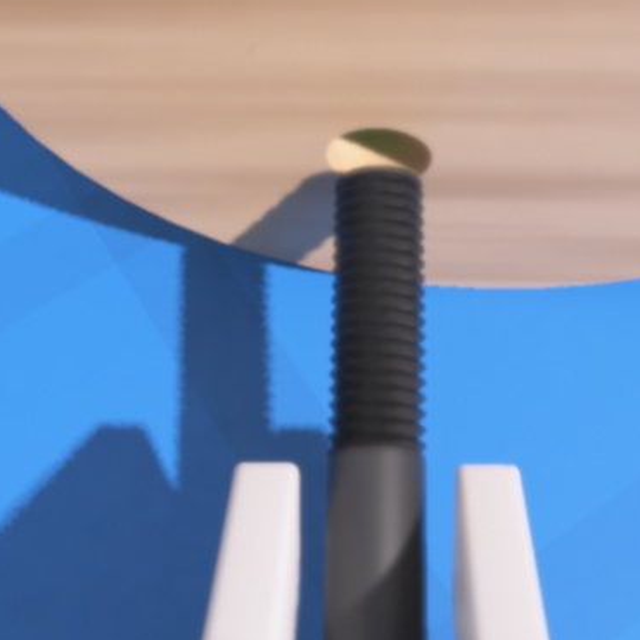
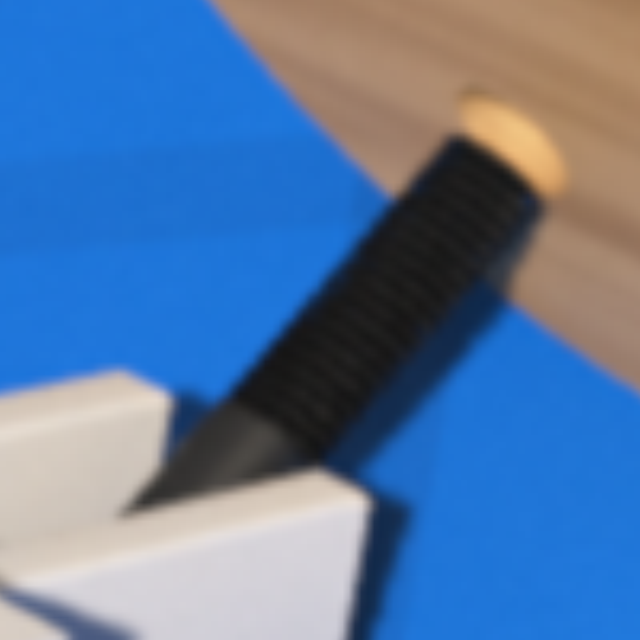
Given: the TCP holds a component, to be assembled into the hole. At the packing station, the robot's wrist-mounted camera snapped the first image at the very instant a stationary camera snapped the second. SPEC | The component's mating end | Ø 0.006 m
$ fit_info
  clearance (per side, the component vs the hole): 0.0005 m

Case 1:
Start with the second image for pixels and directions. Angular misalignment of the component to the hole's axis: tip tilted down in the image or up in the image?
Up
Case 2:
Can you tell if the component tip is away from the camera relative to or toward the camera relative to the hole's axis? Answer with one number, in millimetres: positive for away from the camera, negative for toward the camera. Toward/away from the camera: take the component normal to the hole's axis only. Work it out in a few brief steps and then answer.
The second image: tip at [496, 171], hole at [512, 142]
The first image: tip at [379, 182], hole at [379, 157]
Let g be the gap along the axis, d the offset away from the second image's camera, and s the offset downward in the second image
s ≈ 0.5 mm
In the second image it looks 1.6 mm out along the axis: 0.92 g + 0.38 d = 1.6
In the first image it looks 0.1 mm across the axis (right is positive): -0.64 d + 0.77 s = 0.1
Solving: g = 1.6 mm, d = 0.4 mm
Answer: 0.4
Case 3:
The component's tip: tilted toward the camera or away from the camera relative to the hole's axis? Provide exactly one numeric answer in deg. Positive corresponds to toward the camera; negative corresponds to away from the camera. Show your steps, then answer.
If it were straight, the component would be seen about 68° from end-on
It's seen about 72° from end-on
Its back end leans 72 - 68 = 4° away from the camera, so its tip points toward the camera
Answer: 4
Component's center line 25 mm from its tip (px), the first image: [375, 584]
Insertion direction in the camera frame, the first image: [0.04, -0.81, 0.58]
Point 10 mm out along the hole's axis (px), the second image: [372, 271]
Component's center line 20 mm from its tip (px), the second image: [238, 471]
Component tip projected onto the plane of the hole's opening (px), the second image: [517, 152]
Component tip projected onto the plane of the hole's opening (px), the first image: [380, 162]
